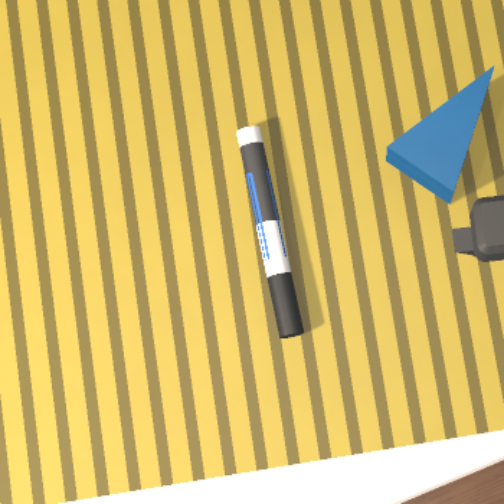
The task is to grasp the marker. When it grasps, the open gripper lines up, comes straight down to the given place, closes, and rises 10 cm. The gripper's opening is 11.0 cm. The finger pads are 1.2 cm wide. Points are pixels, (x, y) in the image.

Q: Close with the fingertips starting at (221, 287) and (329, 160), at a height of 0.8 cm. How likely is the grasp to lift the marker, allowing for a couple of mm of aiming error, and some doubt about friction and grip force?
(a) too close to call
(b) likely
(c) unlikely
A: a
